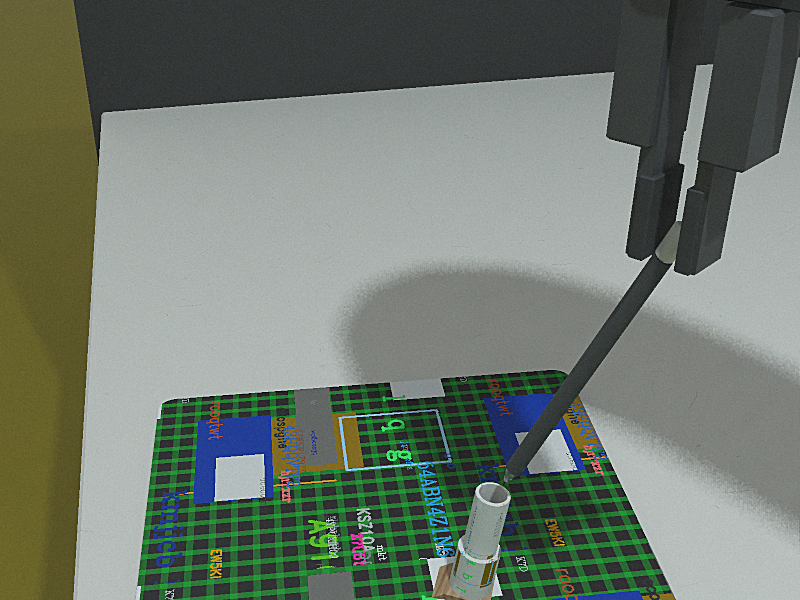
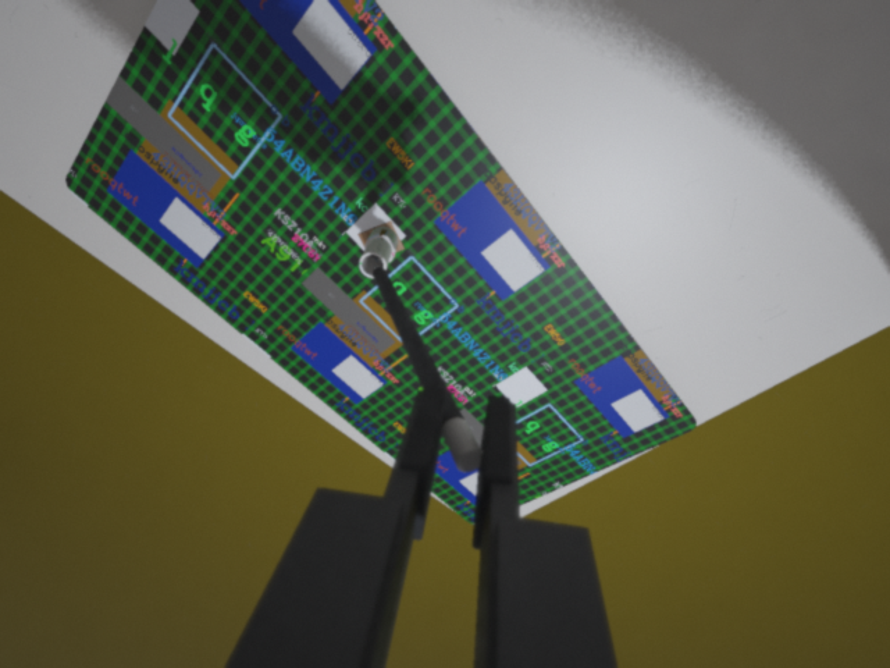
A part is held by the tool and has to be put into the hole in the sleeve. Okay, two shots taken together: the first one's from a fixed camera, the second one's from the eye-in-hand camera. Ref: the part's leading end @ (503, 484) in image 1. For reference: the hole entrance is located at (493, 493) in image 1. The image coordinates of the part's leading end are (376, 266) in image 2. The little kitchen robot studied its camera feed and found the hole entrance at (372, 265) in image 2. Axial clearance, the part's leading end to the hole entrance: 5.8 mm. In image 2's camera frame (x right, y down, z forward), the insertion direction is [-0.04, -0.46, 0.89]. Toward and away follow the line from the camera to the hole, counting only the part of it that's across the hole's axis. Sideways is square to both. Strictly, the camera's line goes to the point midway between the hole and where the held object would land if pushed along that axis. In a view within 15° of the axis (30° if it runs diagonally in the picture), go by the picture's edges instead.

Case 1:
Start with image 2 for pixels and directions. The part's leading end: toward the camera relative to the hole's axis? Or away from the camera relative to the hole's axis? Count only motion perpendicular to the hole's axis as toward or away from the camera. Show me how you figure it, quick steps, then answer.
Image 2: leading end at (376, 266), hole at (372, 265)
Image 1: leading end at (503, 484), hole at (493, 493)
Let g be the gap along the axis, d the offset away from image 2's camera, and s the offset to the right in image 2
s ≈ 1.7 mm
In image 2 it looks -0.3 mm out along the axis: 0.34 g + 0.94 d - 0.01 s = -0.3
In image 1 it looks 4.7 mm out along the axis: 0.78 g - 0.42 d - 0.47 s = 4.7
Solving: g = 5.8 mm, d = -2.4 mm
So: toward
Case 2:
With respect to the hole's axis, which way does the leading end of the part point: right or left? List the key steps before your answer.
Leading end at (376, 266)
50 mm back along its center line: (394, 304)
If it were straight, that would be at (360, 303)
The difference has a component of 32.1 px right
At about 2.37 px/mm, that's 32.1 / 2.37 = 13.5 mm
Its rear end leans asin(13.5 / 50) = 16° that way, so its leading end points left
So: left
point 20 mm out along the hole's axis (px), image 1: (502, 456)
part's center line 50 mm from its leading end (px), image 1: (556, 408)
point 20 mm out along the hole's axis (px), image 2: (367, 277)
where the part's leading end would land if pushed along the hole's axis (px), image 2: (377, 263)
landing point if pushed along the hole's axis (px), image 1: (500, 494)
